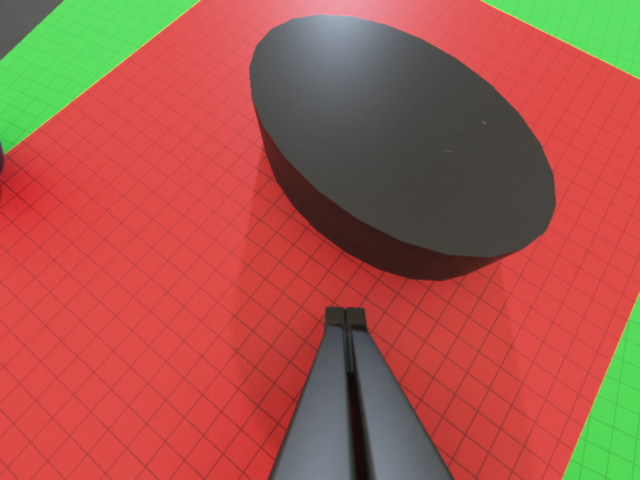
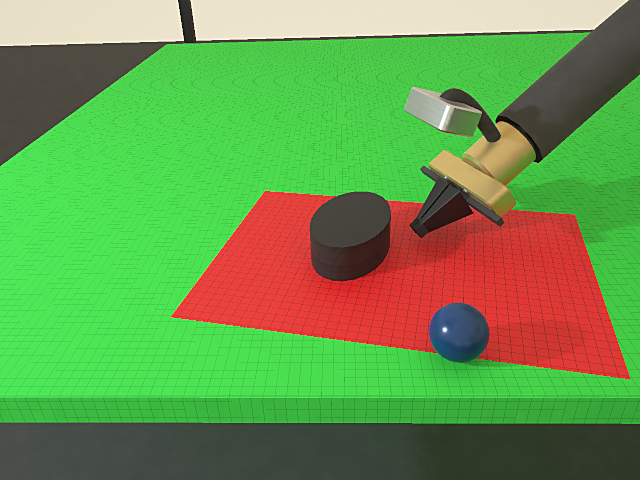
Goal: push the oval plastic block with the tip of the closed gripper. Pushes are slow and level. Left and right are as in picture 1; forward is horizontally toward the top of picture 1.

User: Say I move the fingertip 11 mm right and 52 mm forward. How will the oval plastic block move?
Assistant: It slides along with almost no turn.

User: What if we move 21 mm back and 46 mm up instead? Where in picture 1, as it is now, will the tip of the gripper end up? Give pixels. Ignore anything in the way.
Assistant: (368, 415)

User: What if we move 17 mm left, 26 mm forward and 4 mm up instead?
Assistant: (295, 246)
